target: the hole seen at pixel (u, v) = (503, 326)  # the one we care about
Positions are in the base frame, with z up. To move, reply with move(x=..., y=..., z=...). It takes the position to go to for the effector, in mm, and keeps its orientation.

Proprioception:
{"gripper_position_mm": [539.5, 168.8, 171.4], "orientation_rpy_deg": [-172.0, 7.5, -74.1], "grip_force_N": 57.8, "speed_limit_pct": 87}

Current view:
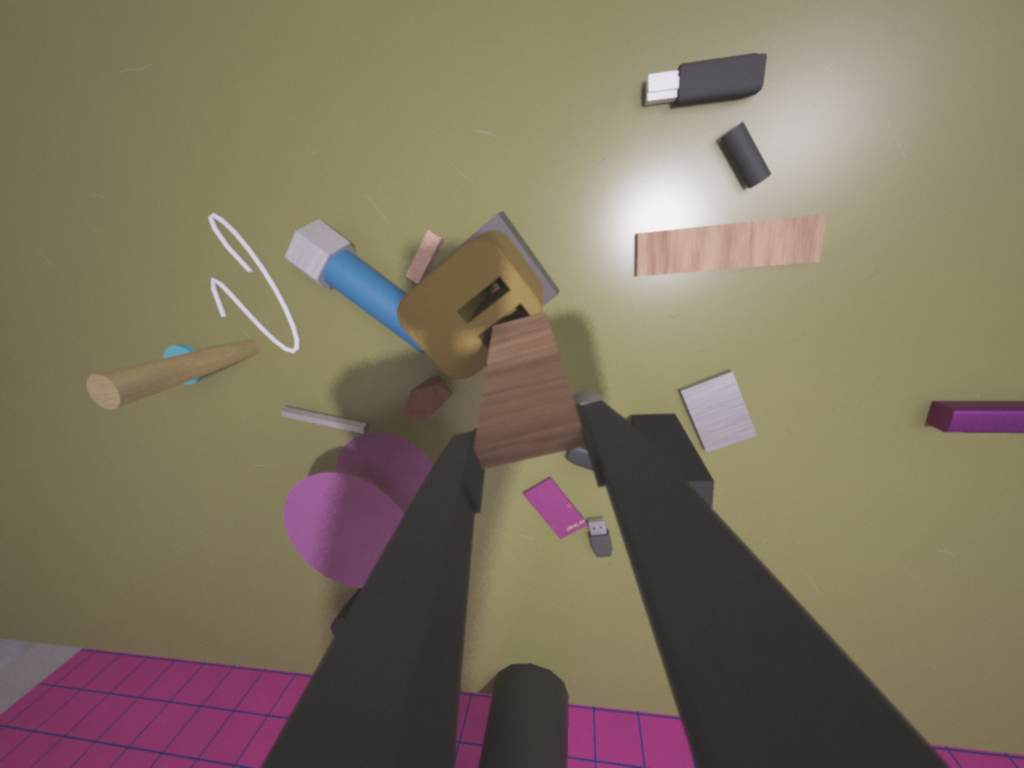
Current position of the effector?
[539.5, 168.8, 171.4]
